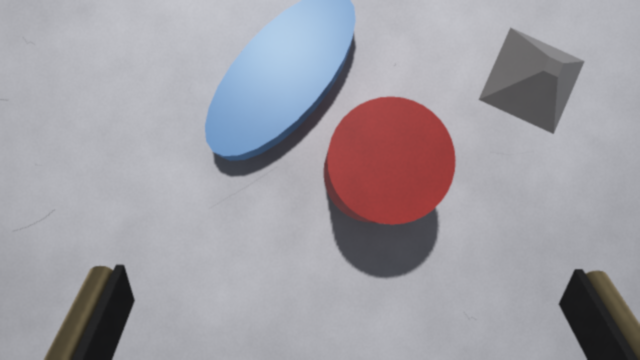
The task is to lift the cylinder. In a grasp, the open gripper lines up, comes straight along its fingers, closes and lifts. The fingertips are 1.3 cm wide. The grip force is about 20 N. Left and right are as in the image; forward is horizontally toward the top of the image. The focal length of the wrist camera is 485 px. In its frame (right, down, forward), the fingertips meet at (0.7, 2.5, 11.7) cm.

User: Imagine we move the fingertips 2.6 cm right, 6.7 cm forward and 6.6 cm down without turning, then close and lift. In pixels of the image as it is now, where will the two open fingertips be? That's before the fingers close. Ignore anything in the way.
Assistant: (265, 83) and (534, 87)

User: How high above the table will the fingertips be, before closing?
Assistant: 4.5 cm

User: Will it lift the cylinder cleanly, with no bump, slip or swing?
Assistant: No

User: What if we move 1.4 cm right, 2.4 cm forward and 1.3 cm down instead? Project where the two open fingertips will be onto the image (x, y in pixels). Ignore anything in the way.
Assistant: (202, 184) and (586, 189)
